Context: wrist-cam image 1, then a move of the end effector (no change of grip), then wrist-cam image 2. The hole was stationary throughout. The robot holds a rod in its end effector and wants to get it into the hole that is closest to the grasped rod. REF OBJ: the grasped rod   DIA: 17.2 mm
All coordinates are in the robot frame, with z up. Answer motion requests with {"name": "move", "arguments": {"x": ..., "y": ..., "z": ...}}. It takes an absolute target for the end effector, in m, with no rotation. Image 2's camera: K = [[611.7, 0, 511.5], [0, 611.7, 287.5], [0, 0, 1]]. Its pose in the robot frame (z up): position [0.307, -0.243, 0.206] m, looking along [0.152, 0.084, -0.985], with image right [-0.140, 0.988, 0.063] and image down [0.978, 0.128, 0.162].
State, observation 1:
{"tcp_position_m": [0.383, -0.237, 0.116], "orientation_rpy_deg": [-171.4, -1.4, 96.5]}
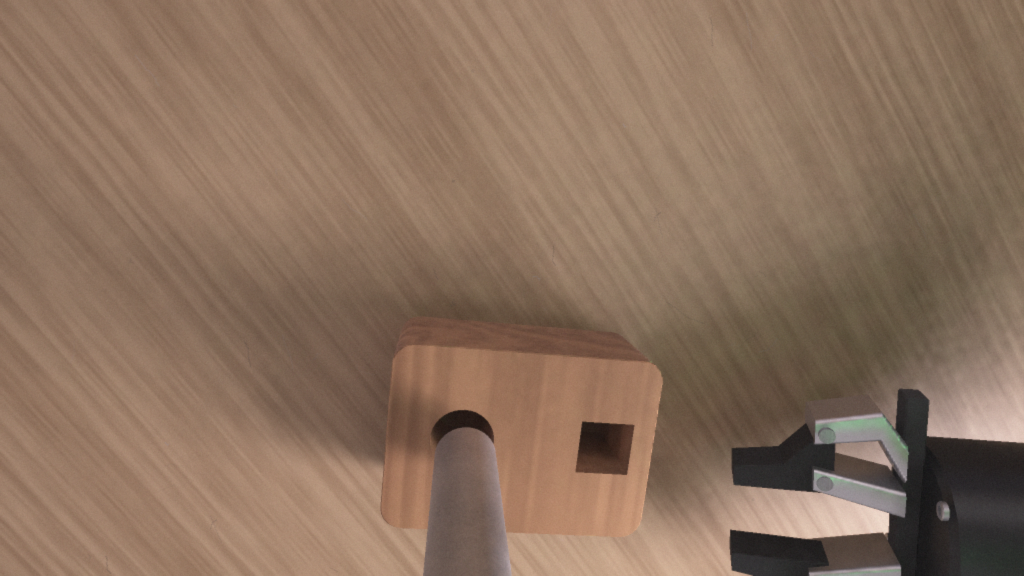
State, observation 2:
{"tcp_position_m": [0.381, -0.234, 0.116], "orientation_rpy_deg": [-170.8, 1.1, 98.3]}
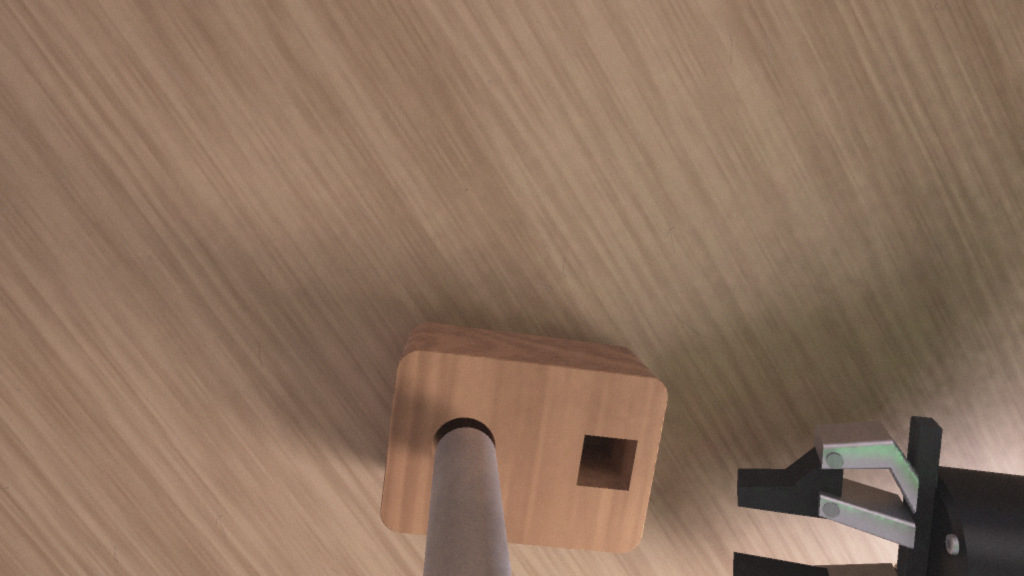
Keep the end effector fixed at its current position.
{"name": "move", "arguments": {"x": 0.381, "y": -0.234, "z": 0.116}}

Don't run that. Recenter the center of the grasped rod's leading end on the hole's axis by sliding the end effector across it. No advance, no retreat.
{"name": "move", "arguments": {"x": 0.382, "y": -0.234, "z": 0.116}}

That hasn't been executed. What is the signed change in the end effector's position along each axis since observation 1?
[-0.002, 0.003, 0.000]

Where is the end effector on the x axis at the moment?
0.381 m
